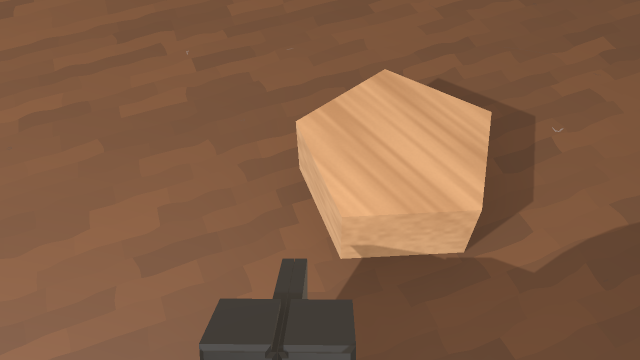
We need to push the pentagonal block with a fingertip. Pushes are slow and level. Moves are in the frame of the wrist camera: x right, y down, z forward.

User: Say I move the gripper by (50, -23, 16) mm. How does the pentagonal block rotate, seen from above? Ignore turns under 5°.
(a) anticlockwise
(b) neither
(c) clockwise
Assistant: a

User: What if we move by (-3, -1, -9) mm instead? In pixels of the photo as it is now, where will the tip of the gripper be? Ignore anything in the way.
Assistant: (280, 299)

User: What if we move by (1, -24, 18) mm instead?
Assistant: (301, 201)

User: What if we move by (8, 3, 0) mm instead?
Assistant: (326, 303)

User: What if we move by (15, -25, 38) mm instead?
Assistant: (344, 197)

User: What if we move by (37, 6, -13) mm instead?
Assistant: (446, 331)

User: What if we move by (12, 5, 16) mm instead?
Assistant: (338, 297)
